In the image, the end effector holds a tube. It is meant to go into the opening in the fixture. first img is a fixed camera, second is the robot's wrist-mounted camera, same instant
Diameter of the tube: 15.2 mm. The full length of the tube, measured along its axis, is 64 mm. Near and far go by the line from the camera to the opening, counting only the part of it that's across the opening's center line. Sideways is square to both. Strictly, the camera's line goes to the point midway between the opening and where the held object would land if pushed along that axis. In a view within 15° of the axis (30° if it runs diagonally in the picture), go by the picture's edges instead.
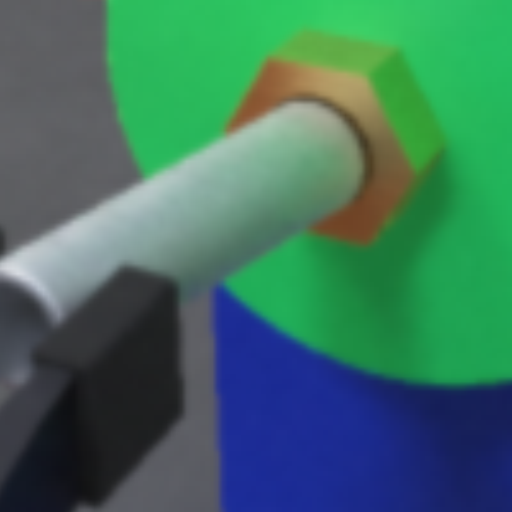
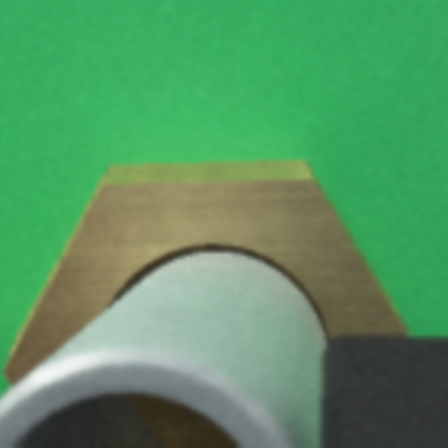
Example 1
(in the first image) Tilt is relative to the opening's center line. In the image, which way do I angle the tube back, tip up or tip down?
Tip up
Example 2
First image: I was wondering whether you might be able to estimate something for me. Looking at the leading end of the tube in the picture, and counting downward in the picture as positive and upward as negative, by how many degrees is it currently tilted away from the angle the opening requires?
+6.5°
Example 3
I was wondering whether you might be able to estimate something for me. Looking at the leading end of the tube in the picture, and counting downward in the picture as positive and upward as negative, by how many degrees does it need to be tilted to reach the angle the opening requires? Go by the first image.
-6.5°
